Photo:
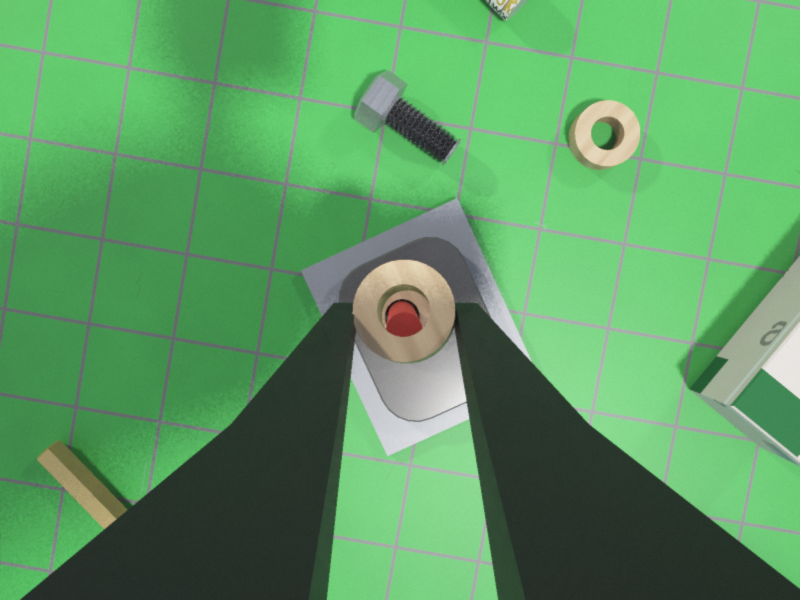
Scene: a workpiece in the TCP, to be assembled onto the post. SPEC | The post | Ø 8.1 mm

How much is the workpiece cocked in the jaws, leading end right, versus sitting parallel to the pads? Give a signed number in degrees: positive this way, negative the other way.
5
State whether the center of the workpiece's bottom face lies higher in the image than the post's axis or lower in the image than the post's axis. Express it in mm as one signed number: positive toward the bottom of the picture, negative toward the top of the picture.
-4.3
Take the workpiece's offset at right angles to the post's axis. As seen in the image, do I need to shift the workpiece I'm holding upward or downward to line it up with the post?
downward
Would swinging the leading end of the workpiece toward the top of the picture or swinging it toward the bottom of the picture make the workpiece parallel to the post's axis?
up
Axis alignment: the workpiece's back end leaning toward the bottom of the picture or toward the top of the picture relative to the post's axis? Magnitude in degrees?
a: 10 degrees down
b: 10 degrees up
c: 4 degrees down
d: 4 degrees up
b
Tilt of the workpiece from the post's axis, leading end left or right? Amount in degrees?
5 degrees right
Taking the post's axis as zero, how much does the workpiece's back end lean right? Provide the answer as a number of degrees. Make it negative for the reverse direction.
-5
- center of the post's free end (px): (404, 330)
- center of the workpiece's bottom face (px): (406, 315)
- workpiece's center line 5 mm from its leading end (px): (404, 312)
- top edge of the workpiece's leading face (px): (407, 267)
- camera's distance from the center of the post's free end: 15.7 cm
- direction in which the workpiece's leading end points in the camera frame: [0.09, 0.13, 0.99]
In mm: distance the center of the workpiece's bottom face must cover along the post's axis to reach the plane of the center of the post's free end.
Unclear when looking along the axis: about 10 to 27 mm. A side view would settle it.
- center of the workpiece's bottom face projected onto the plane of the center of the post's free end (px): (405, 311)
